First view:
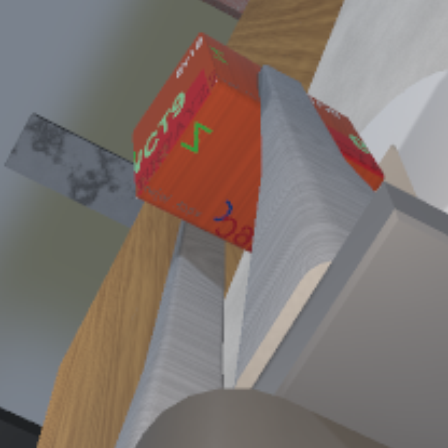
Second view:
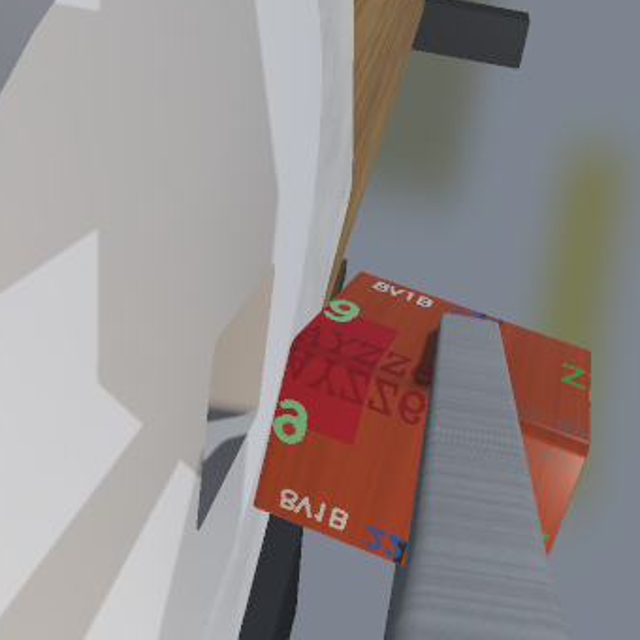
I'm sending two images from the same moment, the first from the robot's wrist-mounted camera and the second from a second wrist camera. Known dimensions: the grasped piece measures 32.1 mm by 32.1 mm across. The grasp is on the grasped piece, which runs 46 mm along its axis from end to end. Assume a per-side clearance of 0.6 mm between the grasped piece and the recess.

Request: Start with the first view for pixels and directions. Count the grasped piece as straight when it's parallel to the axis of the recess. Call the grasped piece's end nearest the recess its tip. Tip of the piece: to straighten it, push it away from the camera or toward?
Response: Toward

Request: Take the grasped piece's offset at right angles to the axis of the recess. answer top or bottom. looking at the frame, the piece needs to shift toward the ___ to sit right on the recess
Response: bottom

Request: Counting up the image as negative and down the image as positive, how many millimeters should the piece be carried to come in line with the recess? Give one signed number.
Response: +1.7 mm

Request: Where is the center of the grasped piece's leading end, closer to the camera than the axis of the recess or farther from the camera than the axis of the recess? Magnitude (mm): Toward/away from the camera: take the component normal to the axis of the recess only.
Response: 4.5 mm farther

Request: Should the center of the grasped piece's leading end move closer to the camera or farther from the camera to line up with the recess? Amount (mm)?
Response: 4.5 mm closer
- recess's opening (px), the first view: x=369, y=223
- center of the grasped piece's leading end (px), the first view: x=327, y=194
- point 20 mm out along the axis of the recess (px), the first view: x=298, y=187
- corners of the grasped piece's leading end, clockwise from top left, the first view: x=346, y=115, x=386, y=177, x=305, y=283, x=277, y=207
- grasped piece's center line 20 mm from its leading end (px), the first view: x=262, y=159
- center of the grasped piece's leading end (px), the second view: x=312, y=378
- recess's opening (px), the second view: x=240, y=383
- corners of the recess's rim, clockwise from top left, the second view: x=276, y=259, x=258, y=412, x=195, y=537, x=214, y=342
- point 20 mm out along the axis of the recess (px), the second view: x=356, y=401
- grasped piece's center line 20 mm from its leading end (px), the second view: x=417, y=417
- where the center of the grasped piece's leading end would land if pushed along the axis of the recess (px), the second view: x=248, y=369
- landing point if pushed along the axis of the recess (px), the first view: x=366, y=214
